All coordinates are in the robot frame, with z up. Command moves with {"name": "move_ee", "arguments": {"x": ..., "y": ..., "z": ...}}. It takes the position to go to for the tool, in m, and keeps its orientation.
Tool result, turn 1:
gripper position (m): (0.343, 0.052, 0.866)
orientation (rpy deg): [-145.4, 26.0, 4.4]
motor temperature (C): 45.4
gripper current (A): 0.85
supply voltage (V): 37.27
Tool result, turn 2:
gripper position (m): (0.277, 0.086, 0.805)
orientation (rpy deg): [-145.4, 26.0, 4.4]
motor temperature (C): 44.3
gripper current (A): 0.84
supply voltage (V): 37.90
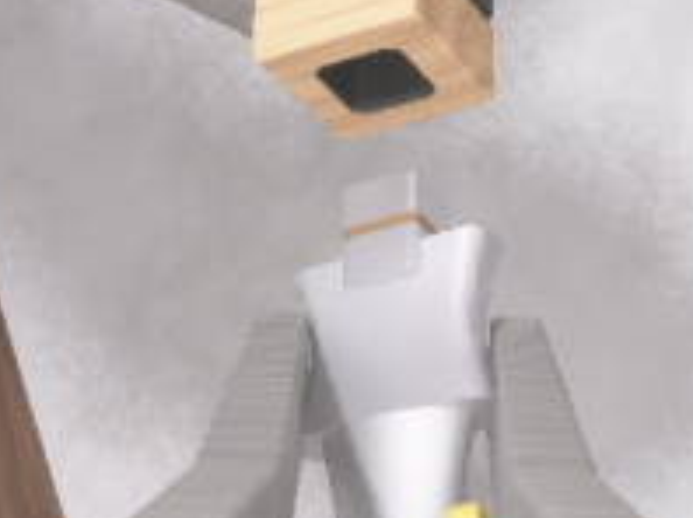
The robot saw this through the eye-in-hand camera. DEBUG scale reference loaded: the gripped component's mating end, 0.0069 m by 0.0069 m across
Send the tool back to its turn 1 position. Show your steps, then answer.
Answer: Now at (0.277, 0.086, 0.805)
Move by (0.066, -0.034, 0.061)
x: 0.277 + 0.066 = 0.343
y: 0.086 - 0.034 = 0.052
z: 0.805 + 0.061 = 0.866
Final answer: {"name": "move_ee", "arguments": {"x": 0.343, "y": 0.052, "z": 0.866}}
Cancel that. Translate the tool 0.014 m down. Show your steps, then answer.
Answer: Now at (0.277, 0.086, 0.805)
Move by (0.000, 0.000, -0.014)
x: 0.277 + 0.000 = 0.277
y: 0.086 + 0.000 = 0.086
z: 0.805 - 0.014 = 0.791
Final answer: {"name": "move_ee", "arguments": {"x": 0.277, "y": 0.086, "z": 0.791}}
